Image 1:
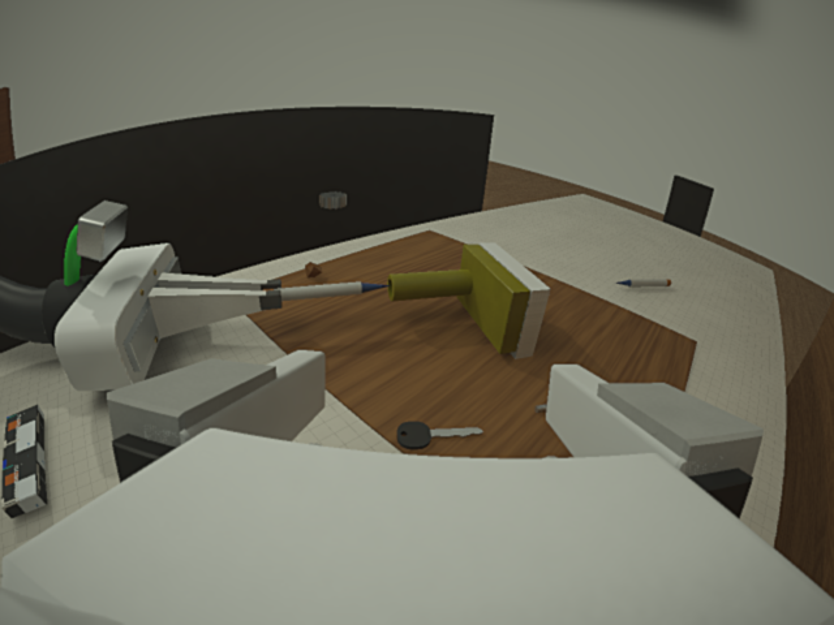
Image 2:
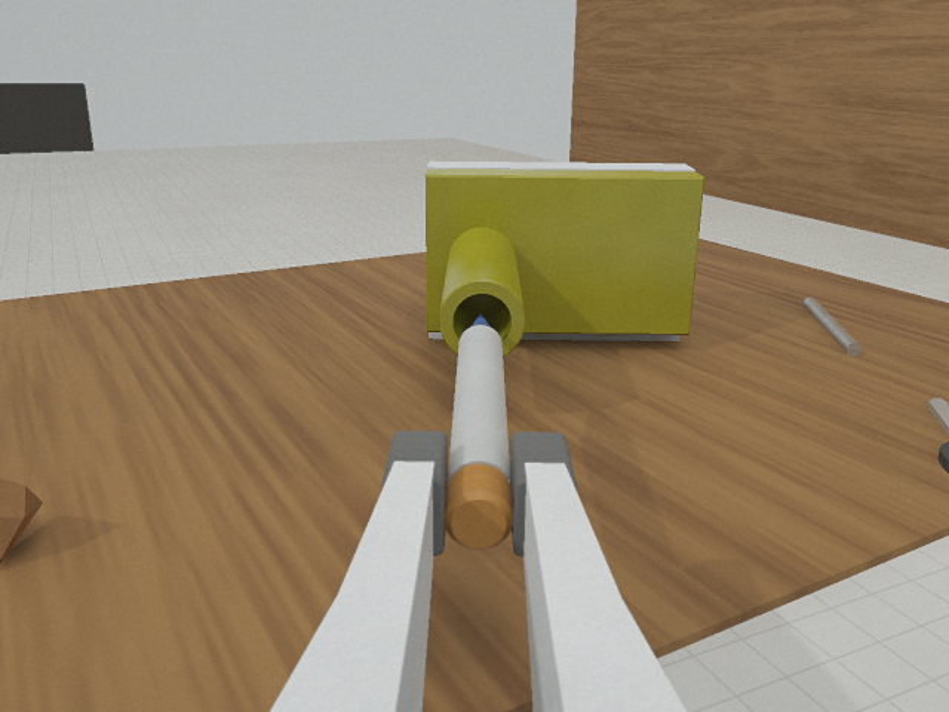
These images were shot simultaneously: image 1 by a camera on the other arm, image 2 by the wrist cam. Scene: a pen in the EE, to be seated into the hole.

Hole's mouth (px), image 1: (390, 288)
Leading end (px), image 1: (388, 285)
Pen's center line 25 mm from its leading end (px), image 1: (357, 288)
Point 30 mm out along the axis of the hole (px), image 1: (353, 291)
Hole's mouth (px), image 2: (482, 322)
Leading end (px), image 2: (480, 316)
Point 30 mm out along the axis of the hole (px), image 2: (482, 362)
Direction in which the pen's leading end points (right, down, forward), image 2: [0.01, -0.34, 0.94]
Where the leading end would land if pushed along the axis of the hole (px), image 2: (480, 315)
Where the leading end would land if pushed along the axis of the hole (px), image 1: (390, 285)
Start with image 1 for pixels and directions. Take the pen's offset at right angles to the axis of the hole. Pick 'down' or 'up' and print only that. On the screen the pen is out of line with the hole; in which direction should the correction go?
down
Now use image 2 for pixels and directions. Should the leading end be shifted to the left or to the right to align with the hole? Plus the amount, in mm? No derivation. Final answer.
0 mm
